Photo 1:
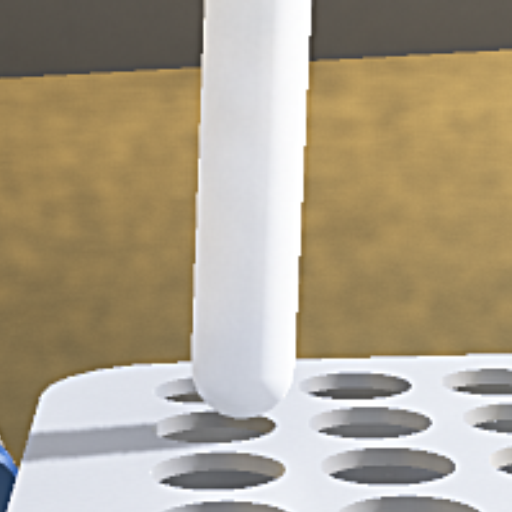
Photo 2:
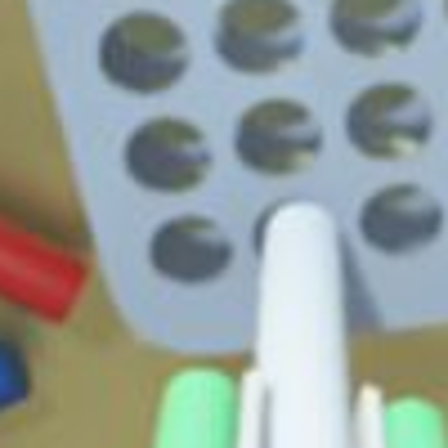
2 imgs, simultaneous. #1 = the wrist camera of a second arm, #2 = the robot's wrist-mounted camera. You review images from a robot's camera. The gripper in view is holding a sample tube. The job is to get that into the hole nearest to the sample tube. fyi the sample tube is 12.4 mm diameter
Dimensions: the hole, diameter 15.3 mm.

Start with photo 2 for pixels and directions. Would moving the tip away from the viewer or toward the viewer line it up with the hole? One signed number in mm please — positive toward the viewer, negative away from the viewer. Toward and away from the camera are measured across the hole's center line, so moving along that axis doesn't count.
-3

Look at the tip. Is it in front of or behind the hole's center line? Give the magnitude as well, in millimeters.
in front, 3 mm

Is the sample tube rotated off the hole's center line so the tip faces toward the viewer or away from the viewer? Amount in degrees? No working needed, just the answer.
away, 3.3°

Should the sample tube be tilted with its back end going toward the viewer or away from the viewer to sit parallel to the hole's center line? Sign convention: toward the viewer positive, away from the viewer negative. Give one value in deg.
-3.3

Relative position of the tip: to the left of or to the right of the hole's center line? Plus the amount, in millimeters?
right, 1 mm
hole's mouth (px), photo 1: (214, 426)
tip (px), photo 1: (240, 416)
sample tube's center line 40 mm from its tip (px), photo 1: (254, 87)
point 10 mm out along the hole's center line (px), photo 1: (212, 347)
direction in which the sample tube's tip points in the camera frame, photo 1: [-0.04, 0.99, 0.17]
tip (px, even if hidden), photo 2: (302, 224)
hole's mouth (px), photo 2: (295, 237)
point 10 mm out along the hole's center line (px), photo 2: (296, 264)
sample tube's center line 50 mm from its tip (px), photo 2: (302, 375)
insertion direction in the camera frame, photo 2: [-0.02, -0.63, 0.78]
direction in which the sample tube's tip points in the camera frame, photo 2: [0.00, -0.58, 0.81]
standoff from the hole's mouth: 2 mm
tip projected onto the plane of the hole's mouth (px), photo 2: (302, 220)
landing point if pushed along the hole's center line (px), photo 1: (240, 429)
